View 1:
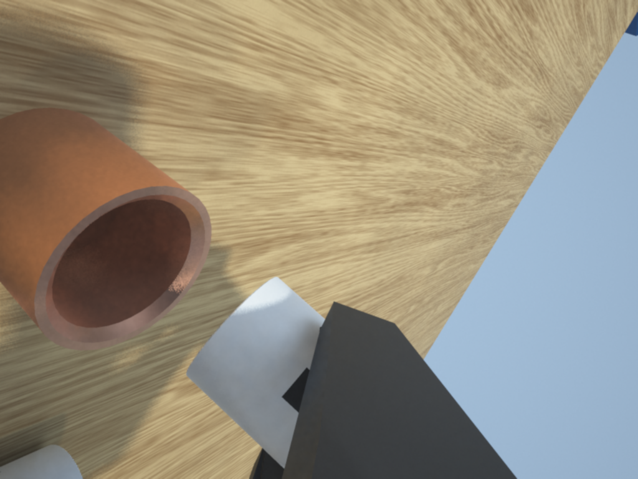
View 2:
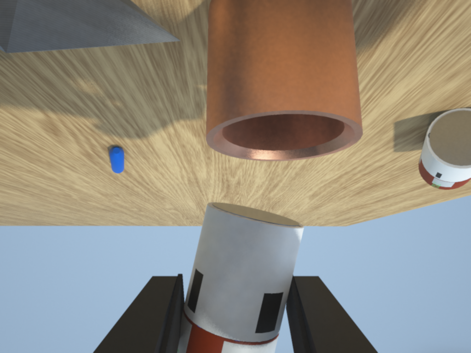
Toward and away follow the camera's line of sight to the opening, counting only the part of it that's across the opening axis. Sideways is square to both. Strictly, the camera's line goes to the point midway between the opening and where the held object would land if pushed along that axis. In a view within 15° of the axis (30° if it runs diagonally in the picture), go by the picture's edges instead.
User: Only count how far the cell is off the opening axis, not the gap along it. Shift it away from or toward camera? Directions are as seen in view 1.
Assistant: Toward
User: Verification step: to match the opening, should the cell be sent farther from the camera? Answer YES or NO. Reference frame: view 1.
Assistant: NO
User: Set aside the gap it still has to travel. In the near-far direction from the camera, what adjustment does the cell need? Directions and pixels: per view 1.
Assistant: Move it nearer the camera.
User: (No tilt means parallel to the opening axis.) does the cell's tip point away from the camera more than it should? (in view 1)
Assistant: no
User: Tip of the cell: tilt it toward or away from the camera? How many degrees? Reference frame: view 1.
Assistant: Away, 19°
